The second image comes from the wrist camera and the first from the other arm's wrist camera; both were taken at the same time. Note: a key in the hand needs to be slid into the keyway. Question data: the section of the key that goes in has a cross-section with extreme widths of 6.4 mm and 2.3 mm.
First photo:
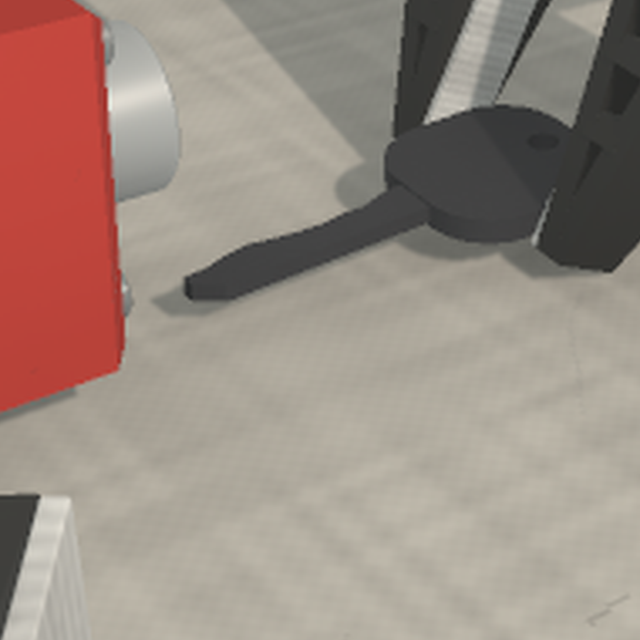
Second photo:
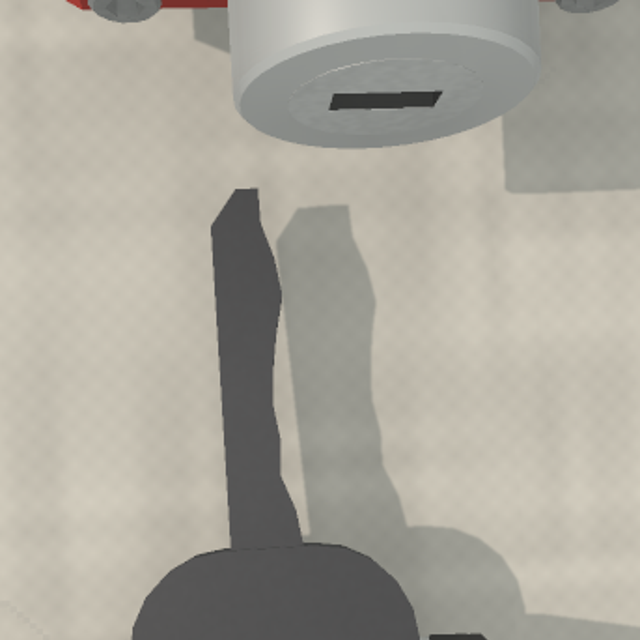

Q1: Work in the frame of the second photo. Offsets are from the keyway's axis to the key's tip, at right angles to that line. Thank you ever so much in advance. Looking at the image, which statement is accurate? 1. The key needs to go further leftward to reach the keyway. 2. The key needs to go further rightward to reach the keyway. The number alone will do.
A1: 2

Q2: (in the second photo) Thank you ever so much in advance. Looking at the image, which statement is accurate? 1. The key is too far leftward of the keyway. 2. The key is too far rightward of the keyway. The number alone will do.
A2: 1

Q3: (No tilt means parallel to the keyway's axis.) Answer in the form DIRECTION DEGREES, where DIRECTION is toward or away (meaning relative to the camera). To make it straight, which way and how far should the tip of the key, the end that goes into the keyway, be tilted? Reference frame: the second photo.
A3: toward 2.6

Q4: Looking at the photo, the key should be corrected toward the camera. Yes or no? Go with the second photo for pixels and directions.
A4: Yes
